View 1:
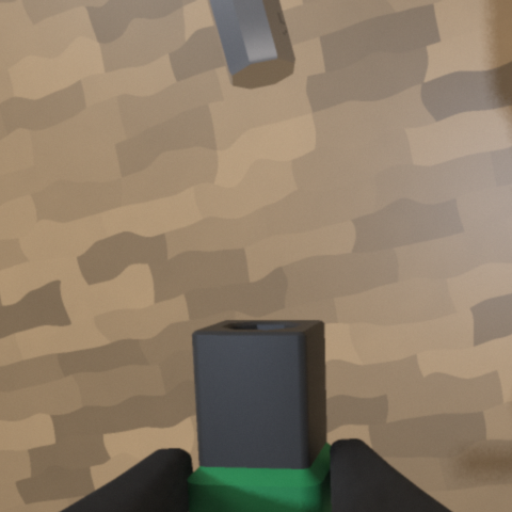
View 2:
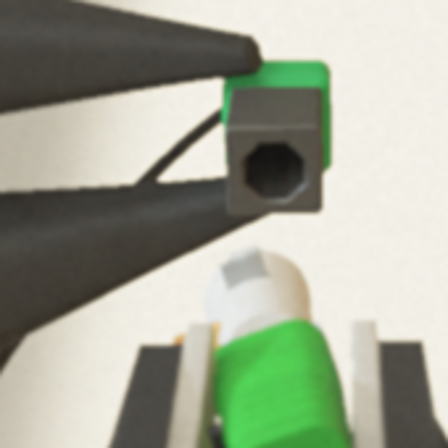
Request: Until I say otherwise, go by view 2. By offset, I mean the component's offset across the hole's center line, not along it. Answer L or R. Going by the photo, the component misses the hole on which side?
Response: L
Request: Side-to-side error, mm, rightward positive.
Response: -1.7 mm
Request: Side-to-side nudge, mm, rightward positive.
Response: 1.7 mm
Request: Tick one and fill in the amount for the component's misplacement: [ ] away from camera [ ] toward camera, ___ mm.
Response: Away from camera, 2.0 mm
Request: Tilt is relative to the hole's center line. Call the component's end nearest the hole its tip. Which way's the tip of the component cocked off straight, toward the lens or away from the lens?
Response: Away
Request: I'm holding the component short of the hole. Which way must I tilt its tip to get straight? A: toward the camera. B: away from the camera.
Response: A
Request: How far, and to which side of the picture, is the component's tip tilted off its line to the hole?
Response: 4° to the left
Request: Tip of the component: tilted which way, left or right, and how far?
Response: 4° to the left
